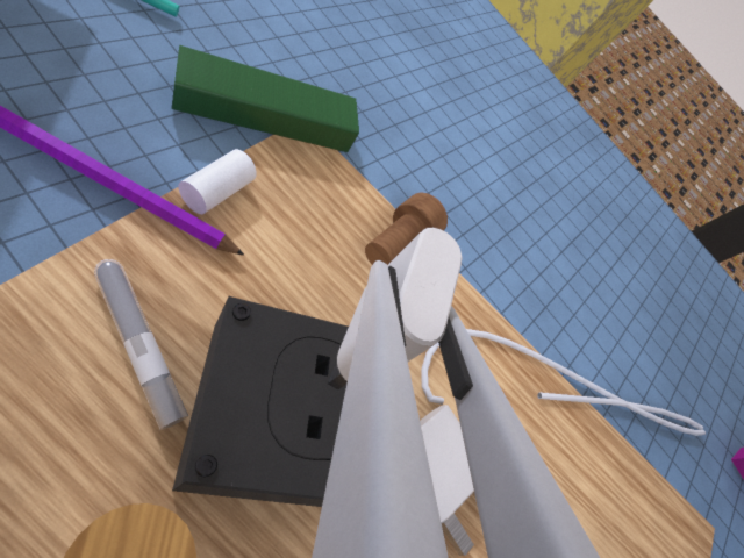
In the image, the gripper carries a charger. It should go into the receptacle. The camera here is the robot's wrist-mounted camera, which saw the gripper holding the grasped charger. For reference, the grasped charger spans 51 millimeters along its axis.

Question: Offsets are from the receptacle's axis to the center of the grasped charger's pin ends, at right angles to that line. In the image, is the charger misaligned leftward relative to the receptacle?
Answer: No
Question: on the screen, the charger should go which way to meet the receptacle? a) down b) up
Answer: a
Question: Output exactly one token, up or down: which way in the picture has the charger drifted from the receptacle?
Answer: up
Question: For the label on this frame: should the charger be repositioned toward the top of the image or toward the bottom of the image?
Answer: Bottom
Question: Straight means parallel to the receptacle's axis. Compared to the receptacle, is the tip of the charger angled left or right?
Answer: Left.
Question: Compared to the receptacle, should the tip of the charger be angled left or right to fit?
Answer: Right.
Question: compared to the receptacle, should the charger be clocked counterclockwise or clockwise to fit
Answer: counterclockwise
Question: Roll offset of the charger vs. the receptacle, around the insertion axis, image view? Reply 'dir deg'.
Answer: cw 17
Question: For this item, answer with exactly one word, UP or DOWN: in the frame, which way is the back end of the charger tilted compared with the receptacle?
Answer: UP
